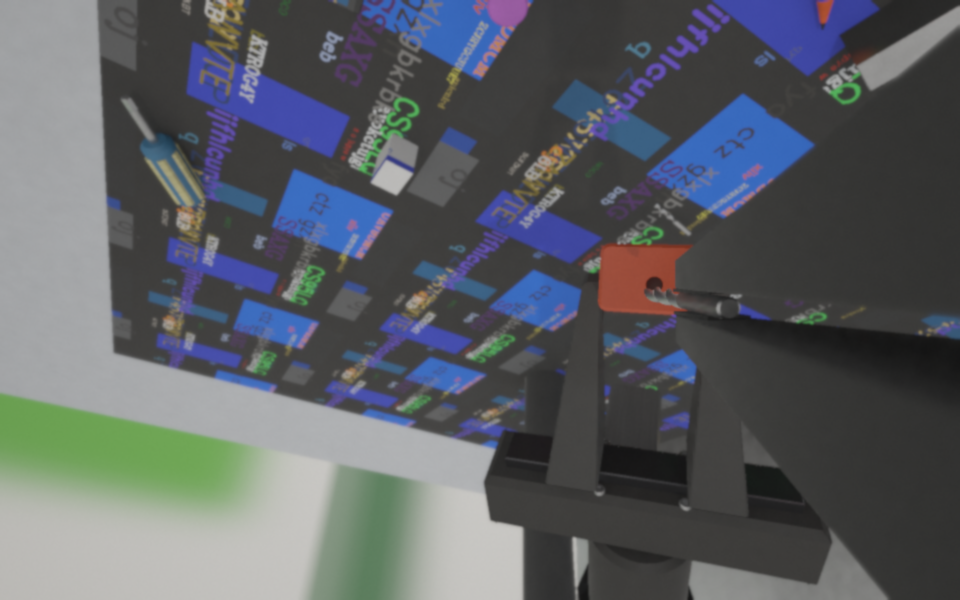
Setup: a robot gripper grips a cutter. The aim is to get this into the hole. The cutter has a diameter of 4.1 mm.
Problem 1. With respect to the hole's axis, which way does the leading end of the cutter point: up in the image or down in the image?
up
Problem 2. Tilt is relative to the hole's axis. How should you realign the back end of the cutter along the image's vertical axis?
Tilt it up
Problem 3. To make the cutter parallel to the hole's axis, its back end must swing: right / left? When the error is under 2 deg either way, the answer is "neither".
left
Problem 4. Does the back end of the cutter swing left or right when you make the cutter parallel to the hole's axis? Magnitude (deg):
15 deg left
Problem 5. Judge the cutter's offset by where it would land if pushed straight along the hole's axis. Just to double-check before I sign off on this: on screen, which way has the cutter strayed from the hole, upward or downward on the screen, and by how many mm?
Downward, 2.4 mm
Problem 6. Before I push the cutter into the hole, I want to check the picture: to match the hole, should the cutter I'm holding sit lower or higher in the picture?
higher
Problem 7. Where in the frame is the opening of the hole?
[654, 284]
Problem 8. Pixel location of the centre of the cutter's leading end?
[650, 293]
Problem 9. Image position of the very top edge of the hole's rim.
[654, 276]
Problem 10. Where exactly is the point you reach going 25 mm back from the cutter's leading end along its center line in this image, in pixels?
[678, 298]
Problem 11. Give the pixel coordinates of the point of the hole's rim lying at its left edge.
[645, 284]
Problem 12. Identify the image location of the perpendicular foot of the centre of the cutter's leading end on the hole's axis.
[654, 284]
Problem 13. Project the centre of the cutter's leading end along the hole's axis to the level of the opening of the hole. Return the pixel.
[650, 292]
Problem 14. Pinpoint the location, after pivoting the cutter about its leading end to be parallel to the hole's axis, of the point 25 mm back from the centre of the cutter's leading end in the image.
[649, 294]
